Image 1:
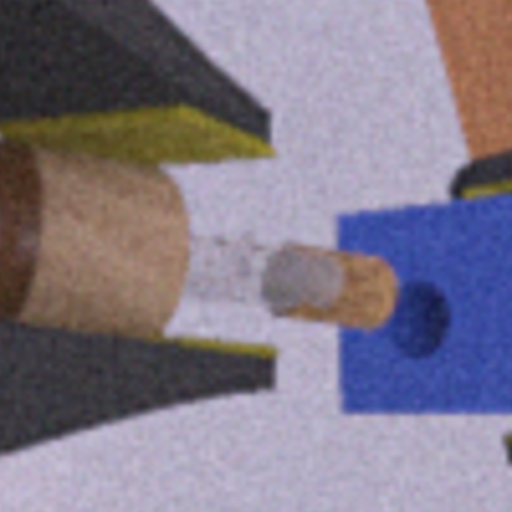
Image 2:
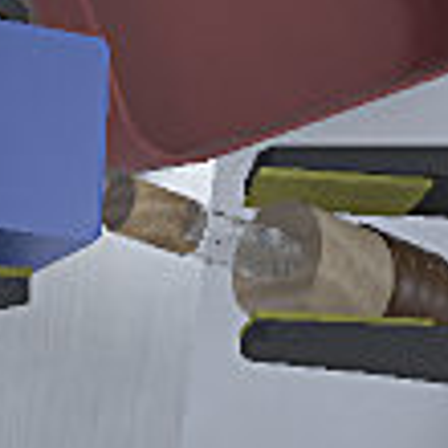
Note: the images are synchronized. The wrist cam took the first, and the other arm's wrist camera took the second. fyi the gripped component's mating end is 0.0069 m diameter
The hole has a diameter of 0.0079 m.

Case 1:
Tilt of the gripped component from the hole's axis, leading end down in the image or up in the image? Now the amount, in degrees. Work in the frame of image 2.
up, 9.2°

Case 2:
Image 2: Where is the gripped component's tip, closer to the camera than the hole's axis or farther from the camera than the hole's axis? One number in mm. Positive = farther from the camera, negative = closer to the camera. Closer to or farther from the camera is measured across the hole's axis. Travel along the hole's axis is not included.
-1.8

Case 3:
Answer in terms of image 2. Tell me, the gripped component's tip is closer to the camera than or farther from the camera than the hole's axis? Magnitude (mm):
closer, 1.8 mm

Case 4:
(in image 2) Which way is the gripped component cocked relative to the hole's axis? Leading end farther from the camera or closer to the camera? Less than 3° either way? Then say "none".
closer

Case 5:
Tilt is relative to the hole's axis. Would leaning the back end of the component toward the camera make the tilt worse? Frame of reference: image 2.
No

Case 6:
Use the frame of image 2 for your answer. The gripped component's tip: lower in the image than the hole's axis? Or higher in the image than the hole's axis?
lower
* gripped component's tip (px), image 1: (374, 293)
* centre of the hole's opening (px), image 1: (416, 319)
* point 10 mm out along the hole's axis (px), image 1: (356, 315)
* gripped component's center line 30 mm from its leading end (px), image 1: (96, 253)
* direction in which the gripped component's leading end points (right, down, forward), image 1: [0.85, 0.08, 0.52]
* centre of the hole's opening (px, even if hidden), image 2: (43, 176)
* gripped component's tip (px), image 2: (117, 202)
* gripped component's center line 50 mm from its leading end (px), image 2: (397, 305)
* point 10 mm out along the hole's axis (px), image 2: (124, 188)
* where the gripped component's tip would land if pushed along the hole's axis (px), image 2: (45, 191)
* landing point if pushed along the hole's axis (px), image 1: (426, 297)

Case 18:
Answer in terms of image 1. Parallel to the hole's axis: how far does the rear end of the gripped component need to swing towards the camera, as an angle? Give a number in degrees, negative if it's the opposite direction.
16.0

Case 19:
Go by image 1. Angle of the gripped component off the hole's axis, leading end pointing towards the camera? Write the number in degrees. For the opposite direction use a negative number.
16.0

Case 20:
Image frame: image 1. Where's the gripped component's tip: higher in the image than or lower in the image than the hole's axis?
higher

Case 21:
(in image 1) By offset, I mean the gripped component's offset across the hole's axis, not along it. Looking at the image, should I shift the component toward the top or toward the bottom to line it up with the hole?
Shift it toward the bottom of the image.
